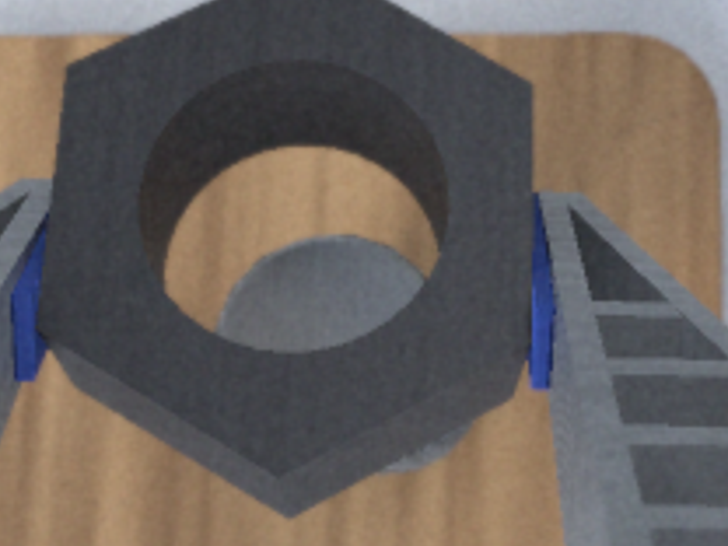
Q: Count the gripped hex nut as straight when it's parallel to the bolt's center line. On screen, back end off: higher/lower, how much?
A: Higher, 10°
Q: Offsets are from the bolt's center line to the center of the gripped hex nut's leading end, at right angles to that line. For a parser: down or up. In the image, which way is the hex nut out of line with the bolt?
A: up
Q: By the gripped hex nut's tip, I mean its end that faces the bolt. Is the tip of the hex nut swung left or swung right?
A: It's swung left.
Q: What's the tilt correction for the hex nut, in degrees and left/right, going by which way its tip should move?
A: 8° right
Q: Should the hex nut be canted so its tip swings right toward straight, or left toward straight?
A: Right
